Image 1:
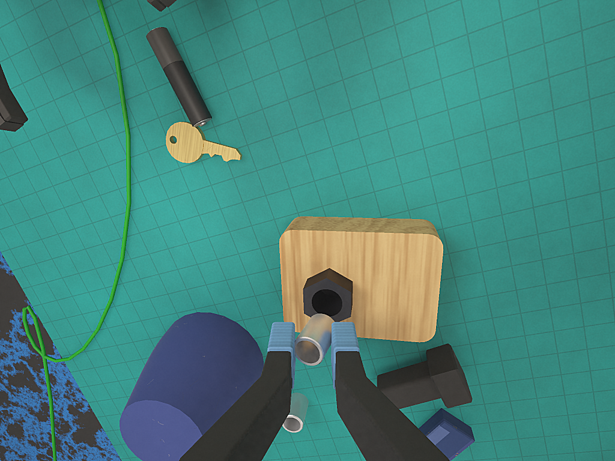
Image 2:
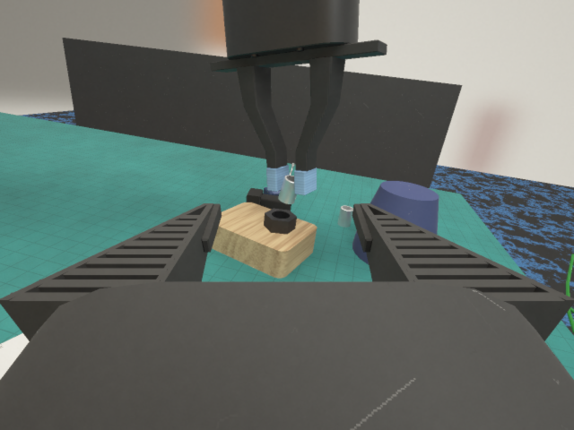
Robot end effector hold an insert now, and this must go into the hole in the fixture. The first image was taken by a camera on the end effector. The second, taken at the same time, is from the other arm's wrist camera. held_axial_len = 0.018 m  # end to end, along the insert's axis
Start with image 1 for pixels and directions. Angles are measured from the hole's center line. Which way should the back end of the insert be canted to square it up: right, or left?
It should be canted right.

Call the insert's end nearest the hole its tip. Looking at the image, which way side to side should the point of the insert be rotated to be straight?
Left

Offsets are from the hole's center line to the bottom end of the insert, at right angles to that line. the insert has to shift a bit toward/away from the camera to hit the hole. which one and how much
toward, 5.3 mm

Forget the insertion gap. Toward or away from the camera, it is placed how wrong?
Too far away from the camera

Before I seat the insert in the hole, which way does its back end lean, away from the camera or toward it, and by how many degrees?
Away from the camera, by 3 degrees.

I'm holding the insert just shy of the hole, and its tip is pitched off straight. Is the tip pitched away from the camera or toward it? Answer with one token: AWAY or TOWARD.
TOWARD

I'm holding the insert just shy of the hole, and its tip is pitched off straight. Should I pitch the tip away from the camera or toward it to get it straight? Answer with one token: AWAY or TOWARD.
AWAY
